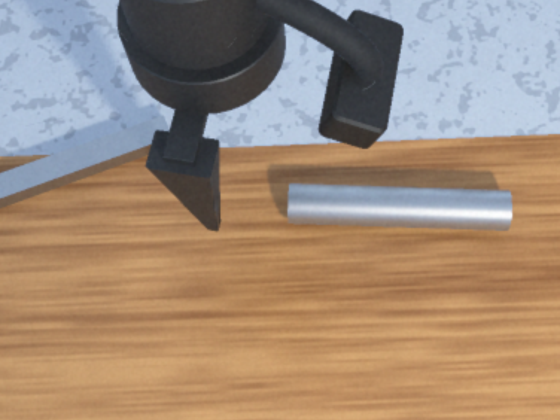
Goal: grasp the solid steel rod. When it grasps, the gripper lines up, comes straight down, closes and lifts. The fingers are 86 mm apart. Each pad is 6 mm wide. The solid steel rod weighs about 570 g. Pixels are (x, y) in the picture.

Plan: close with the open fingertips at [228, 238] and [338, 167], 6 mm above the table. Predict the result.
A finger catches its edge, and pushes it aside.
